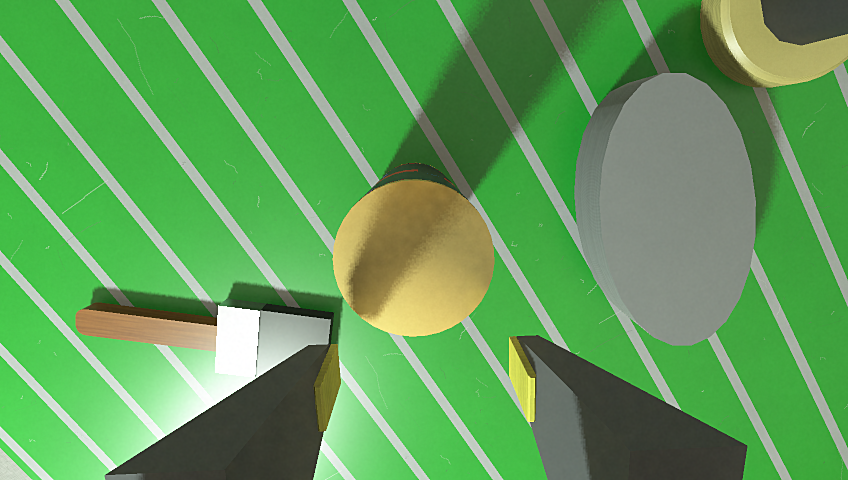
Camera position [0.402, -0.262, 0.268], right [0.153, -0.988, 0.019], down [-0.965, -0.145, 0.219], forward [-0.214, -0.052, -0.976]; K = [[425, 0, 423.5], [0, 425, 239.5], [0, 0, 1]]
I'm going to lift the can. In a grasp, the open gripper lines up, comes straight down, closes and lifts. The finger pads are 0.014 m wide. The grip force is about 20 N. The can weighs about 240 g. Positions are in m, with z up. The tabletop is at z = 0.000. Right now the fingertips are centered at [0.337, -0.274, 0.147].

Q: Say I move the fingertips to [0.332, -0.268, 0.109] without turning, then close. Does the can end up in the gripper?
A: No
